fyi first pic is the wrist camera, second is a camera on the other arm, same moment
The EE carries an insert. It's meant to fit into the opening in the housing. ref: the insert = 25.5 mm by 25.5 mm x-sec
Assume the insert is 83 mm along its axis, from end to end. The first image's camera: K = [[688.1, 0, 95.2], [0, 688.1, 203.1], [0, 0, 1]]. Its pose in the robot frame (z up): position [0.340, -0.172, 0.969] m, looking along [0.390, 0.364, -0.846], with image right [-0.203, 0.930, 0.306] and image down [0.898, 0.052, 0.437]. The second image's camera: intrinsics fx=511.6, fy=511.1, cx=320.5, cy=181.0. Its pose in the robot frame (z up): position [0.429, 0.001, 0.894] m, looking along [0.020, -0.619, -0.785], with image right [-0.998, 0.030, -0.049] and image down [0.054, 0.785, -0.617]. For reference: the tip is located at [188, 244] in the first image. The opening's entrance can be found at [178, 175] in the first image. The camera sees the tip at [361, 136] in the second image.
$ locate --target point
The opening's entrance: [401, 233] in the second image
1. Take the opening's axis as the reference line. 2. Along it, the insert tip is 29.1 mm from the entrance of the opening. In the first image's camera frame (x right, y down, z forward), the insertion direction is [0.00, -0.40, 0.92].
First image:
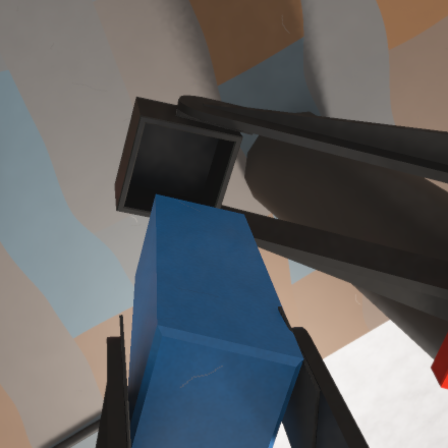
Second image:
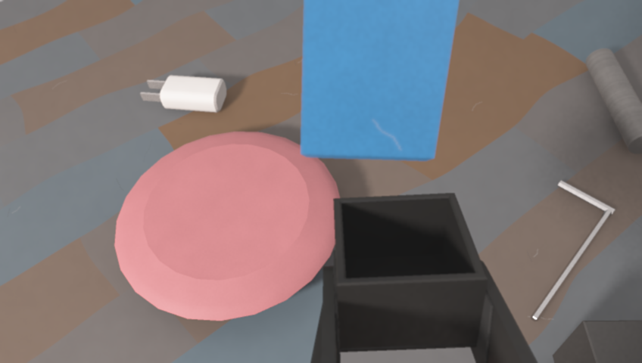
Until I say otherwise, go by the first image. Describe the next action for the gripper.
Tilt the insert's tail end 2 degrees right and 8 degrees farther from the camera, pivoting on its tip. Move the insert 2.8 mm right and 9.6 mm closer to the camera. Then slide it straight in.
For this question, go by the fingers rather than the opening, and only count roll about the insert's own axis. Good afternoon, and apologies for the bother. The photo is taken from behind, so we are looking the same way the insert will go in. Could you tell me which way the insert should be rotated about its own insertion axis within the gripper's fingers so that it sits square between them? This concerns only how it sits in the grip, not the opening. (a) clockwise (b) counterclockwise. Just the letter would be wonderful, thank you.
b
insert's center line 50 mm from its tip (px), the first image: [199, 323]
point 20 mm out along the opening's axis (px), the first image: [185, 199]
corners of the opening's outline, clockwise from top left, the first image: [145, 123], [234, 142], [209, 223], [124, 206]
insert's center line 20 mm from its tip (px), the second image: [369, 41]
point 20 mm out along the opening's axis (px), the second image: [404, 164]
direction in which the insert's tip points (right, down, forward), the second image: [-0.04, 0.89, 0.46]
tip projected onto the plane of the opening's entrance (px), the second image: [363, 241]
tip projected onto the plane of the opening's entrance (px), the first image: [177, 203]
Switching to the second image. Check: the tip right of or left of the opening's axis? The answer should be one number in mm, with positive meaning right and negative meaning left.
-9.4
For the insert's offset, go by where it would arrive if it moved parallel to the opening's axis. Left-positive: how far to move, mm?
-9.4 mm
